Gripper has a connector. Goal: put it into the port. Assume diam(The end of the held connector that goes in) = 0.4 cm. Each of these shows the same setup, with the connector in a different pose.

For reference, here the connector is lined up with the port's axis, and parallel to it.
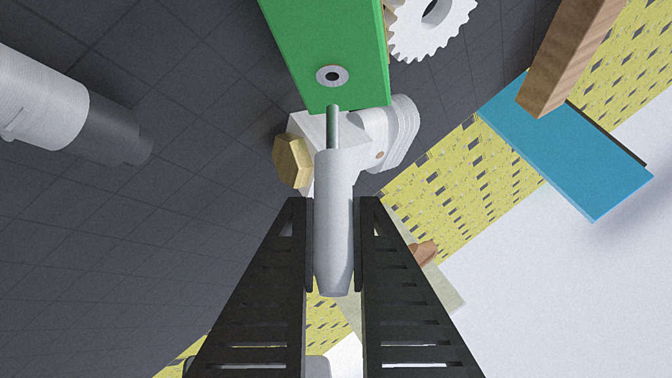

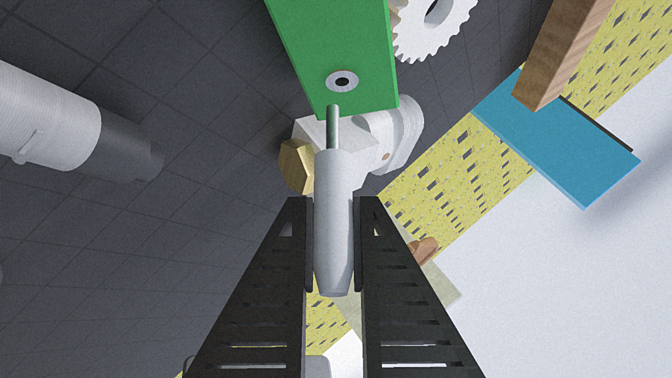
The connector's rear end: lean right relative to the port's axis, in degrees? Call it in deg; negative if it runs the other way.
-3
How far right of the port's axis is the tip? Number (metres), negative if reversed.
-0.0036
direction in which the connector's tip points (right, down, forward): [-0.01, -0.91, 0.41]
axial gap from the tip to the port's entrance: 0.0090 m

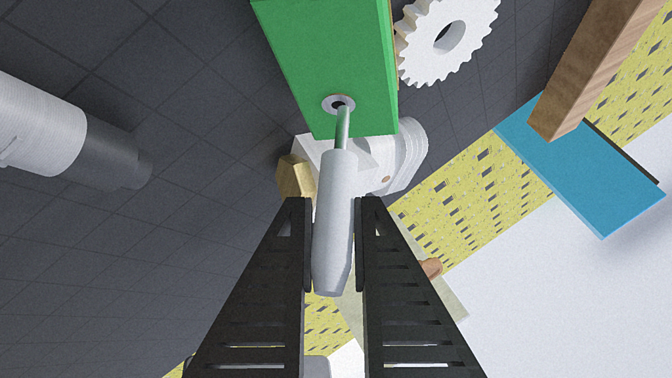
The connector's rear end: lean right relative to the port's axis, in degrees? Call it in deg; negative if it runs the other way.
-3
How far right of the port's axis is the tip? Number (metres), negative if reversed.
0.0017
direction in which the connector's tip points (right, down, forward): [0.08, -0.90, 0.43]
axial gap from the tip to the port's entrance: 0.0009 m

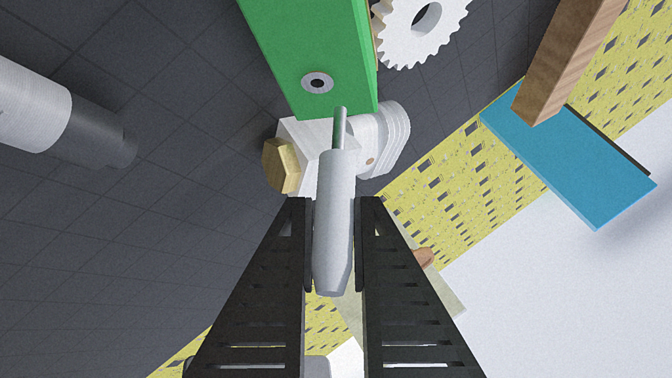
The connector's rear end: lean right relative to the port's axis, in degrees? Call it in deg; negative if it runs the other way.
-2
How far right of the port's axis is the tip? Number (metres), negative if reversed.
0.0074
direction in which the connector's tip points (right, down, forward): [0.05, -0.90, 0.44]
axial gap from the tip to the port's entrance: 0.0099 m

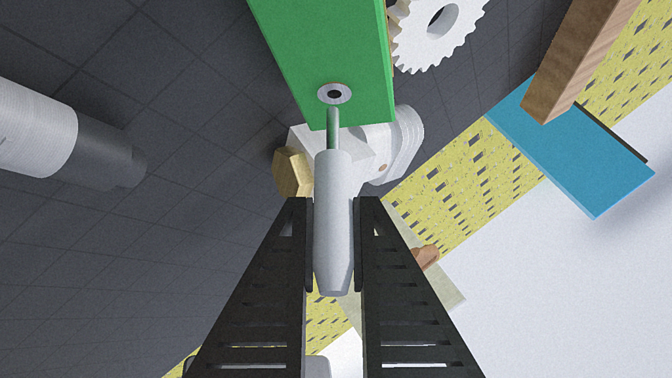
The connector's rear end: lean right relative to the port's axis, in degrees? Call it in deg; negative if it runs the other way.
0
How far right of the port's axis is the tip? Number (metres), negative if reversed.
-0.0006
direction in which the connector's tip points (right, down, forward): [-0.01, -0.89, 0.45]
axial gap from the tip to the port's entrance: 0.0027 m

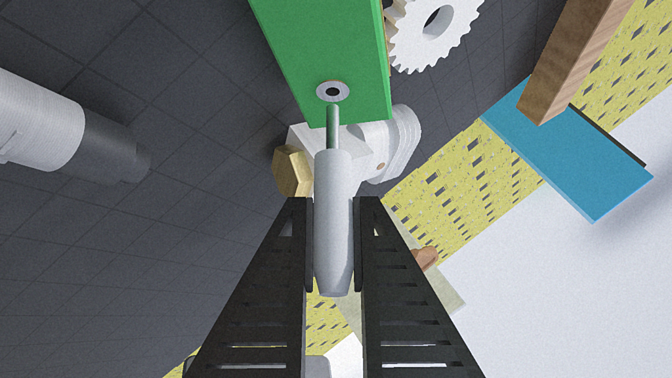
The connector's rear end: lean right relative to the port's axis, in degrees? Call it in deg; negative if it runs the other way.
0
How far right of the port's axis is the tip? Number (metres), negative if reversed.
-0.0001
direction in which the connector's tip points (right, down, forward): [-0.01, -0.91, 0.41]
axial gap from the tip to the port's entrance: 0.0057 m

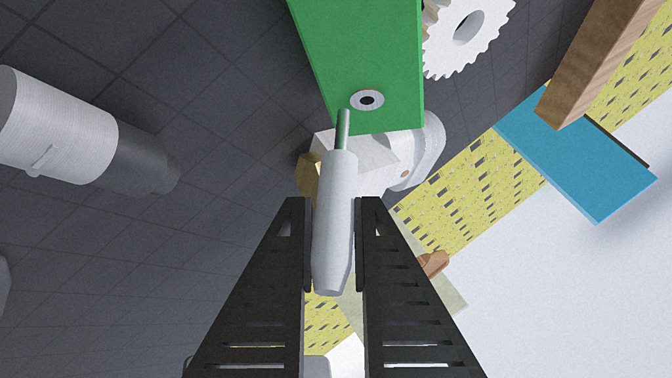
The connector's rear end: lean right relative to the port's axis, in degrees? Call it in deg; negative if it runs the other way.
-5
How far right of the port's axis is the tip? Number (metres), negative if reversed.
-0.0072
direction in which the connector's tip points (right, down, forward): [0.08, -0.88, 0.47]
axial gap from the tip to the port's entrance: 0.0009 m

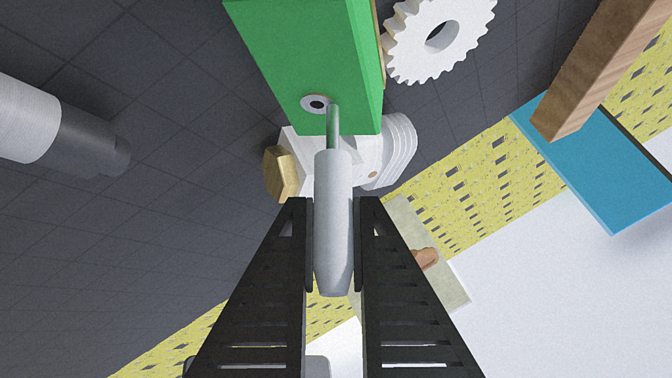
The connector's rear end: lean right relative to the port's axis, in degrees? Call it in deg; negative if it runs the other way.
6
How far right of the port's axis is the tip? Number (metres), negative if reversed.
0.0048
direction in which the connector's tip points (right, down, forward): [-0.01, -0.91, 0.41]
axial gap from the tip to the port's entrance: 0.0003 m
